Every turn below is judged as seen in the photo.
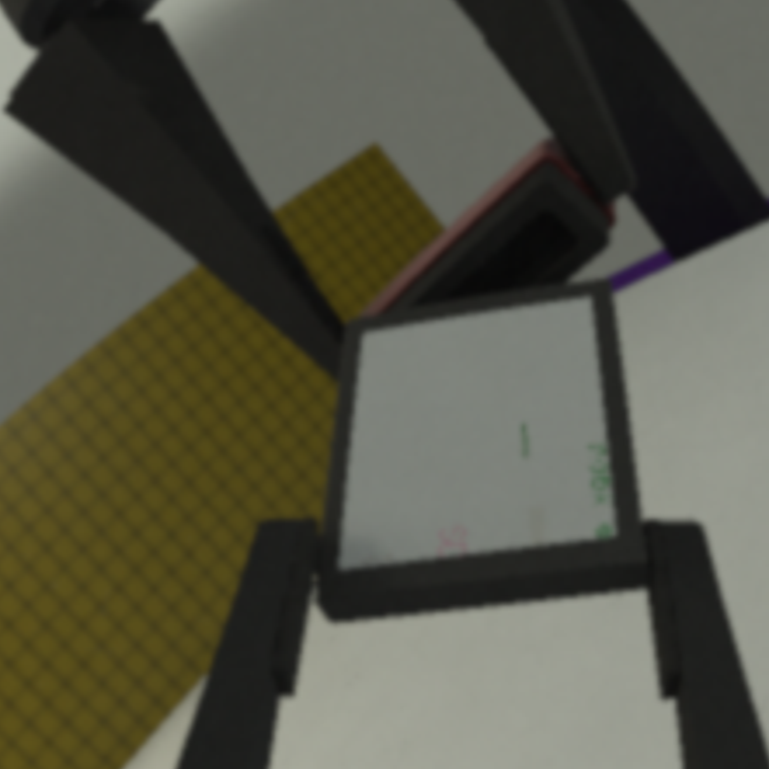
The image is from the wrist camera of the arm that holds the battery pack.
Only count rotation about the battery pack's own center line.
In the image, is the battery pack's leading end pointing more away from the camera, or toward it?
Away
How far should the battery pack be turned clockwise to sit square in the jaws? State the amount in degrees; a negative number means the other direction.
11.5
